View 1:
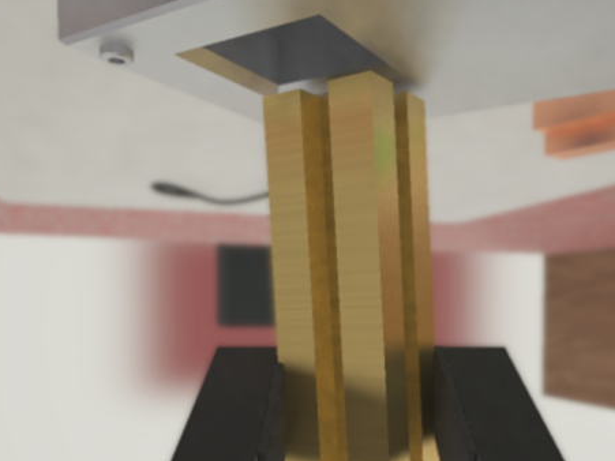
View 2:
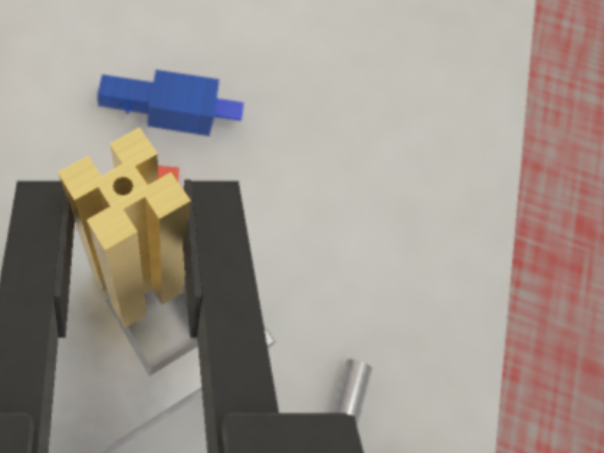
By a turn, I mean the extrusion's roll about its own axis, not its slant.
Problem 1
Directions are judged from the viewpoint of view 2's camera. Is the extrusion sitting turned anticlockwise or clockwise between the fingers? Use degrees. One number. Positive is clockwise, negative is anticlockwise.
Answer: -31
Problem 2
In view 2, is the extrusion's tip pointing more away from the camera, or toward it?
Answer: away
